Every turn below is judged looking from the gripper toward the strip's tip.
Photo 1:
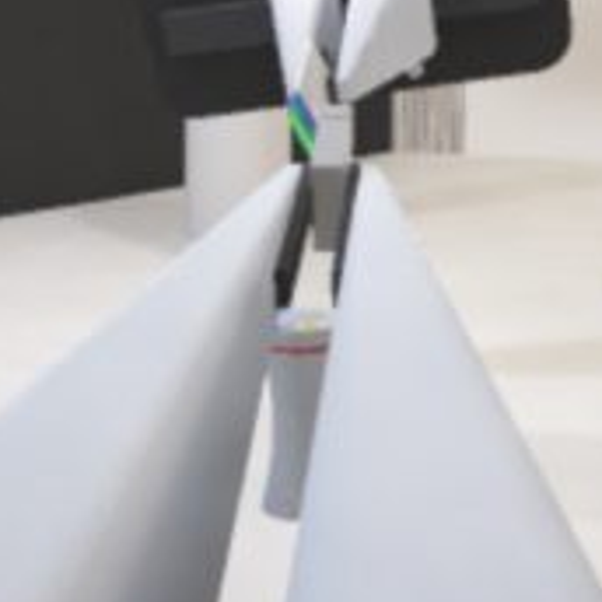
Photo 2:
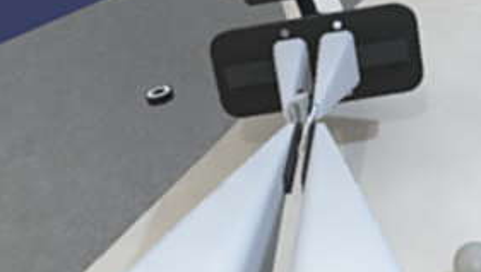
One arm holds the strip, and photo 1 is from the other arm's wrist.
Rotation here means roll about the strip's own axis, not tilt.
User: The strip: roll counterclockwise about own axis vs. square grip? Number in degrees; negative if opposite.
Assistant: -19

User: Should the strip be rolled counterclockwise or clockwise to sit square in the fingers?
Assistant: counterclockwise

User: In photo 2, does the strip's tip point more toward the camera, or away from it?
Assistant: away
